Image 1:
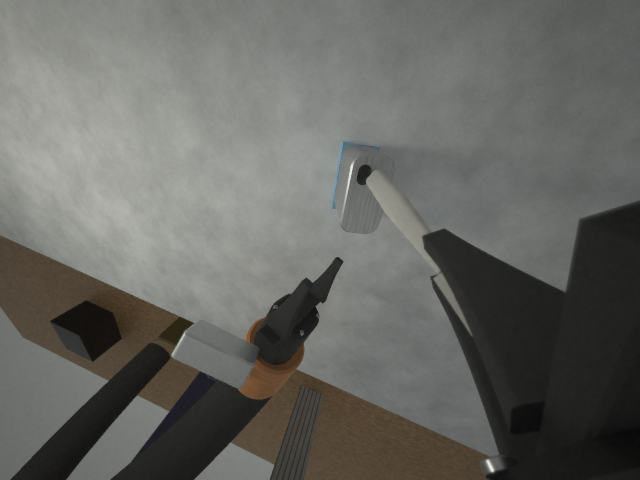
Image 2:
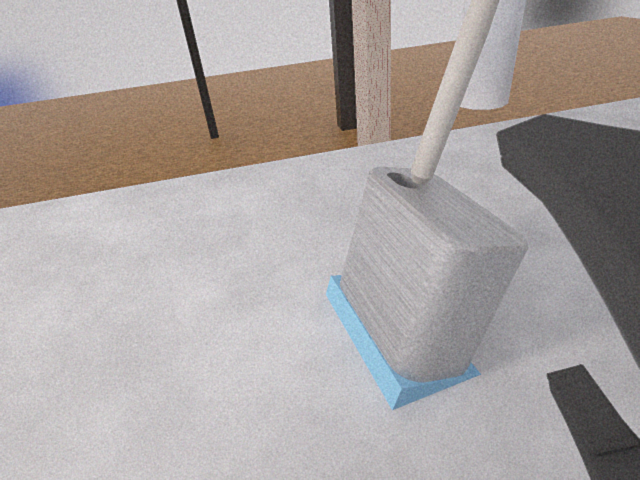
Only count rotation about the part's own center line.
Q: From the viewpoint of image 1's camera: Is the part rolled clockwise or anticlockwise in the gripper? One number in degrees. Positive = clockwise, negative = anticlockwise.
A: -27

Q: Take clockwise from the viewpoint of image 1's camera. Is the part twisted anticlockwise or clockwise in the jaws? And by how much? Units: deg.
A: anticlockwise, 27 deg

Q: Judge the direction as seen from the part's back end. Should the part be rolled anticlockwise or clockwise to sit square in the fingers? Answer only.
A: clockwise

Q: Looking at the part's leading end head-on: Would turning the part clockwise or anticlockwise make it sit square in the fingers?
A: anticlockwise
